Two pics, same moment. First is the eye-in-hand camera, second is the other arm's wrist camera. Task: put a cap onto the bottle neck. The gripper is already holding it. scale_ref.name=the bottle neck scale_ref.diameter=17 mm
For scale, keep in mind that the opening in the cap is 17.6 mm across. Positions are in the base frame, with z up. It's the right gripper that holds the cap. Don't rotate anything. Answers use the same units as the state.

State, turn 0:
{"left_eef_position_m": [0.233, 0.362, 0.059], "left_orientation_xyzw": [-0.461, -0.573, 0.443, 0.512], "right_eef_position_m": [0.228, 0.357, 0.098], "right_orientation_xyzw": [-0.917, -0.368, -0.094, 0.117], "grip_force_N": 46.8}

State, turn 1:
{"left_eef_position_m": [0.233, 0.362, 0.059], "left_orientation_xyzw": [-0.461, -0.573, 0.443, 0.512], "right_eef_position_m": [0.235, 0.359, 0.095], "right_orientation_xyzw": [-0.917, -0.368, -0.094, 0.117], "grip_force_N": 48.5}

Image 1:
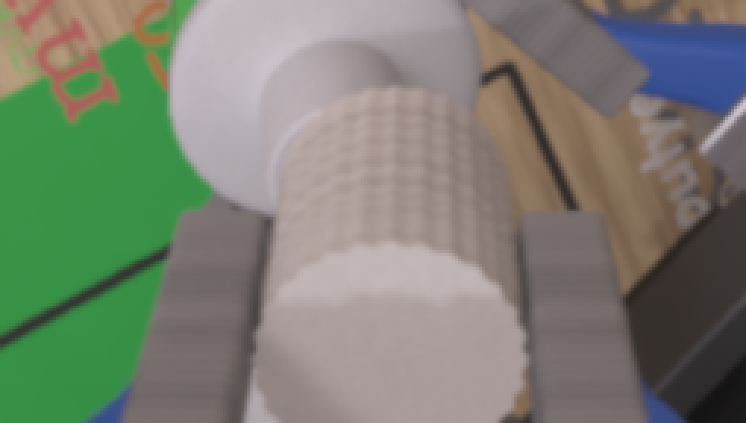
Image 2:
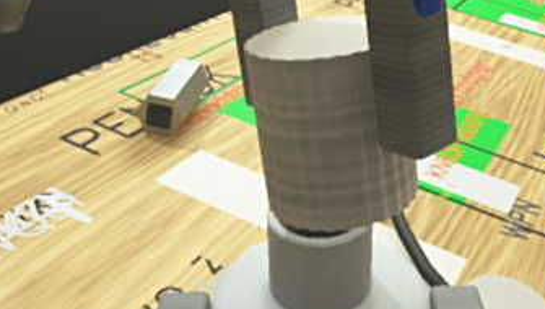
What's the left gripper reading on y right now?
0.362 m
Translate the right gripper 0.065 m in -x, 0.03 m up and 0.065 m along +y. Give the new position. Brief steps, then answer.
Now at [0.235, 0.359, 0.095]
Move by [-0.065, 0.065, 0.030]
x: 0.235 - 0.065 = 0.170
y: 0.359 + 0.065 = 0.424
z: 0.095 + 0.030 = 0.125
Answer: [0.170, 0.424, 0.125]
